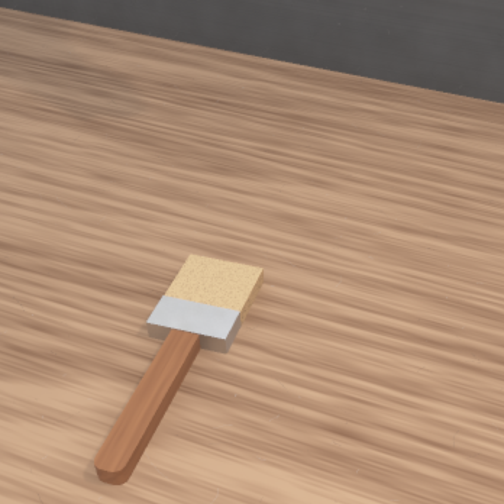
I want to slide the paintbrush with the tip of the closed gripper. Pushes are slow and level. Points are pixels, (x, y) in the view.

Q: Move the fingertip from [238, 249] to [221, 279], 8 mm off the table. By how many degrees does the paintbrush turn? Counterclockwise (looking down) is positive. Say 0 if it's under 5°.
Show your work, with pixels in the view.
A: In the view, it goes mostly down.
The center of mass is at [187, 336].
The push's line passes through the center of mass.
Pushing down, through the center of mass, slides it with almost no turn.
Answer: 0
